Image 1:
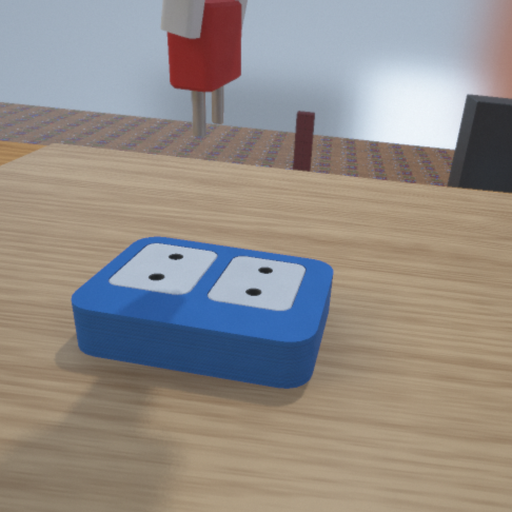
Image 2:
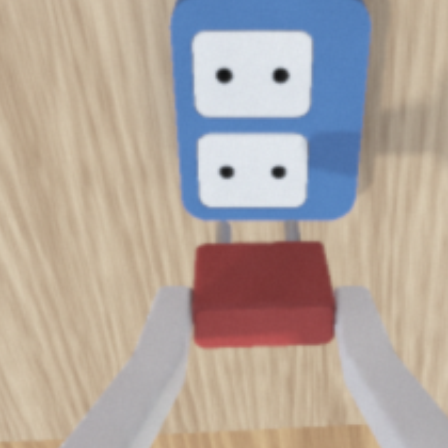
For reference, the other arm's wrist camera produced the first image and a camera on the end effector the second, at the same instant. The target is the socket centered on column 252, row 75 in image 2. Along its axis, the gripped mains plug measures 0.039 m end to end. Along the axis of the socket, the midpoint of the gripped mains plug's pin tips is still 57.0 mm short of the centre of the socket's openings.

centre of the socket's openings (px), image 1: [259, 280]
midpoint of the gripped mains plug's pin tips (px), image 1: [209, 129]
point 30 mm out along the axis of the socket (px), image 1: [262, 209]
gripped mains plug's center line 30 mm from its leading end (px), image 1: [207, 33]
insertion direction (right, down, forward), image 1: [-0.09, 0.88, 0.47]
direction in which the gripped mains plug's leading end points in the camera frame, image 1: [-0.09, 0.86, 0.51]
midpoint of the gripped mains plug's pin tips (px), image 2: [257, 225]
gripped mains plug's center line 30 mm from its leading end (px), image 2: [262, 299]
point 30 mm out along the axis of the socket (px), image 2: [252, 117]
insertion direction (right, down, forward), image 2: [0.00, -0.51, 0.86]
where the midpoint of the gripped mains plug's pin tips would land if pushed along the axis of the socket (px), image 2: [257, 127]
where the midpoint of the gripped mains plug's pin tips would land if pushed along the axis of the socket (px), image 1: [210, 275]
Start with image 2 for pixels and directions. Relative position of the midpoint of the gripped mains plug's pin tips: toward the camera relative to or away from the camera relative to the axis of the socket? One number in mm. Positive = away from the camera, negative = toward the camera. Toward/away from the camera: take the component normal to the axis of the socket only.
+19.8
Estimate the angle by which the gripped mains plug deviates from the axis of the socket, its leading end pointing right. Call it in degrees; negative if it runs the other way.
-2.4
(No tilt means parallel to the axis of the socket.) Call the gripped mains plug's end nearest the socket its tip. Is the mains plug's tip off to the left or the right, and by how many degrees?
The left, 2.4°
